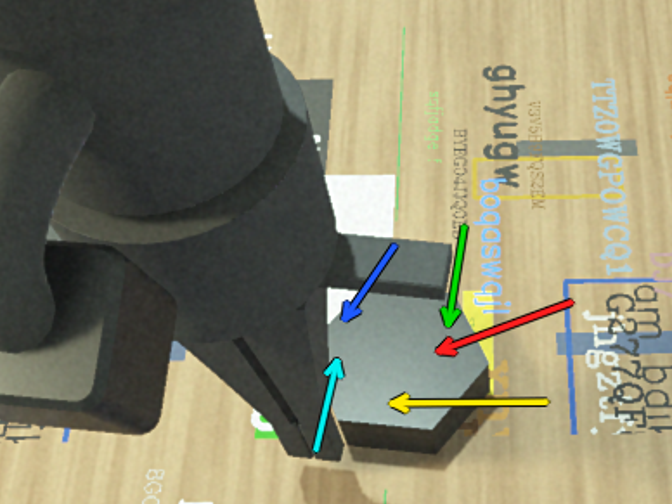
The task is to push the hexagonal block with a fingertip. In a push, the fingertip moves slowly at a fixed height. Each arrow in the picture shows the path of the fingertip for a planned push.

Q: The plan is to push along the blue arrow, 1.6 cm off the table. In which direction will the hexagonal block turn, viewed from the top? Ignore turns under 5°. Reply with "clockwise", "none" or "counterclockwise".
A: counterclockwise

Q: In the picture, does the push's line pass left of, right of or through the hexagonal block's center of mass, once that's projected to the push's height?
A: Left of it

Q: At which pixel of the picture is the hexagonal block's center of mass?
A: (400, 369)

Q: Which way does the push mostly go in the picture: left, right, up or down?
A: down

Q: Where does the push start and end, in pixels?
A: From (394, 246) to (344, 318)
